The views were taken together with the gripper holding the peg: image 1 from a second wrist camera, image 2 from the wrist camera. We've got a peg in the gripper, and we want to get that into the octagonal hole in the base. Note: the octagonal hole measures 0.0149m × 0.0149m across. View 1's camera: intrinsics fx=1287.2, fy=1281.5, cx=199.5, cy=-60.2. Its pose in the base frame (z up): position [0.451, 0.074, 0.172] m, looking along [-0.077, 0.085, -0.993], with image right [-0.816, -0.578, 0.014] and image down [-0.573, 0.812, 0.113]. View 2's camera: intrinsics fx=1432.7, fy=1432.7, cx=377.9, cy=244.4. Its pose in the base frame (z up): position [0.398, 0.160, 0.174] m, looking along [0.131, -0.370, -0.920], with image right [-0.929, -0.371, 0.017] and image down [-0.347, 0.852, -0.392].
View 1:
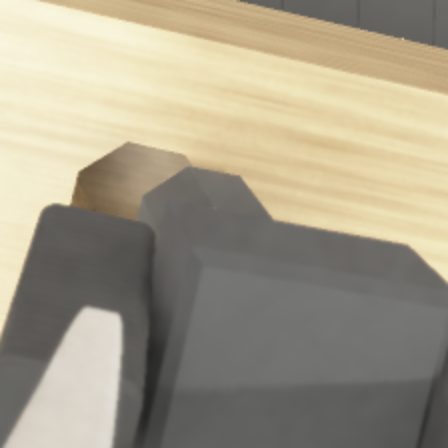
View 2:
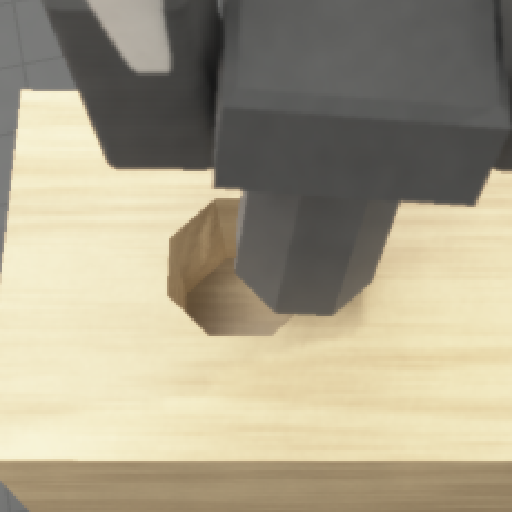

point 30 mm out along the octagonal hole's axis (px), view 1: (128, 332)
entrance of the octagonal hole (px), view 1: (140, 214)
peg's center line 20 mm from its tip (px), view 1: (235, 298)
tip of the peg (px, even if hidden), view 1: (198, 231)

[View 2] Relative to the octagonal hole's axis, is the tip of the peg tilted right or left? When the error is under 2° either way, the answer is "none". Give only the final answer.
left

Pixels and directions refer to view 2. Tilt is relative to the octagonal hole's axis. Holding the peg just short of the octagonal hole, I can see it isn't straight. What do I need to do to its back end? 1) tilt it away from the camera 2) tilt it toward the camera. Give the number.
2
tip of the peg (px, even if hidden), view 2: (303, 255)
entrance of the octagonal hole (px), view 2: (242, 266)
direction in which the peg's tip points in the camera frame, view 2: [-0.16, 0.45, 0.88]
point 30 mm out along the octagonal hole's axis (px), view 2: (216, 126)
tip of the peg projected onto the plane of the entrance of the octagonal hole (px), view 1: (198, 224)
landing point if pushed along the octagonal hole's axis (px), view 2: (304, 263)
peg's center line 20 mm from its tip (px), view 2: (329, 153)
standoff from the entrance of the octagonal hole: 2.1 mm
